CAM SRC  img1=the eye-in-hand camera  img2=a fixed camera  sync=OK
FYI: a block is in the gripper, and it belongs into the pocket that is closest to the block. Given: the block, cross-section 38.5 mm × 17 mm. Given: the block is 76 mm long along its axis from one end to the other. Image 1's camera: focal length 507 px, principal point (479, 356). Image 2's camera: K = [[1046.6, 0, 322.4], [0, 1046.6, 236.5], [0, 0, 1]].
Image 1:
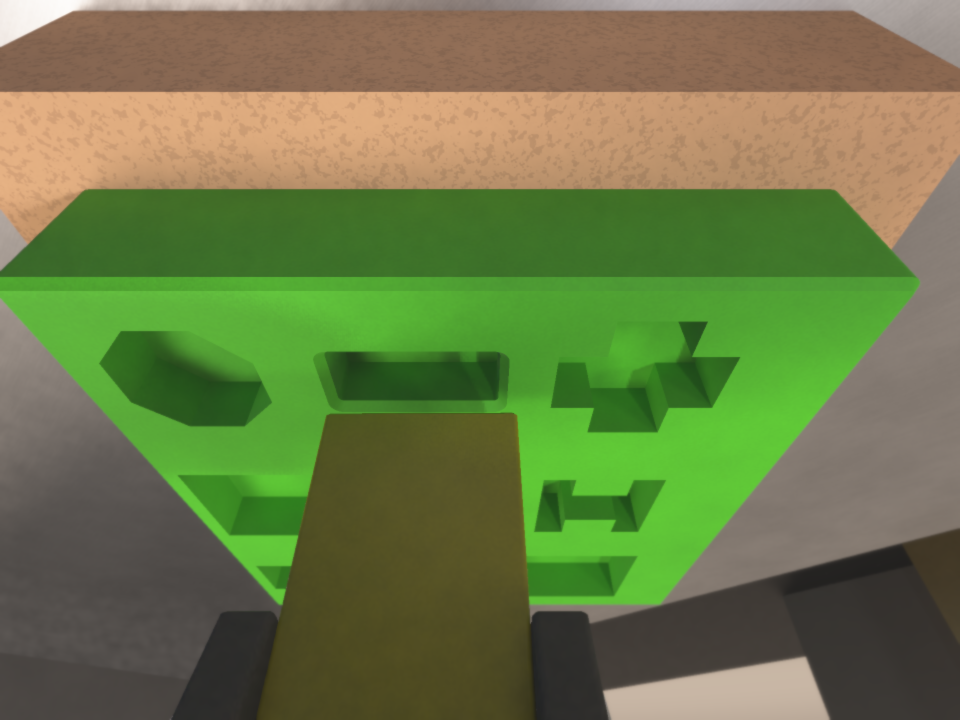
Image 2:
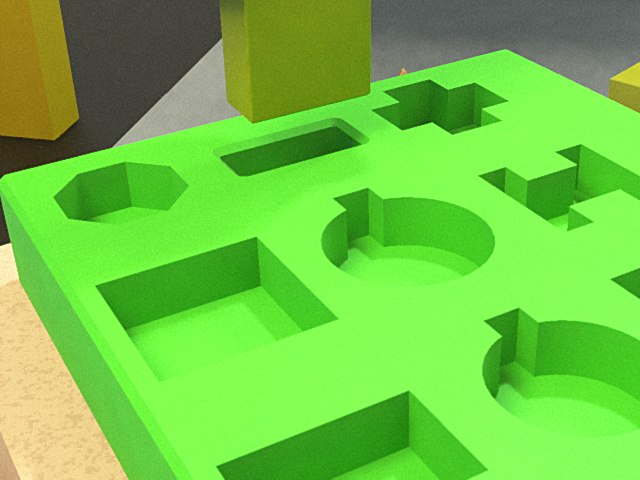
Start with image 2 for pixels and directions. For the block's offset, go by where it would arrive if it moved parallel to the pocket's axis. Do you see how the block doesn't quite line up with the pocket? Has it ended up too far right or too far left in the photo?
It's ended up too far right.
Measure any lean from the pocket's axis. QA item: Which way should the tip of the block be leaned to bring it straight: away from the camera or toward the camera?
The tip should be leaned 2° toward the camera.
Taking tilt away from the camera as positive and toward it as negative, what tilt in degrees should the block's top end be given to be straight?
+2°
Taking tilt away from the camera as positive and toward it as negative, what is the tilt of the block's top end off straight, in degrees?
-2°
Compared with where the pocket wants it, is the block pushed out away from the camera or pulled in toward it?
Pushed out
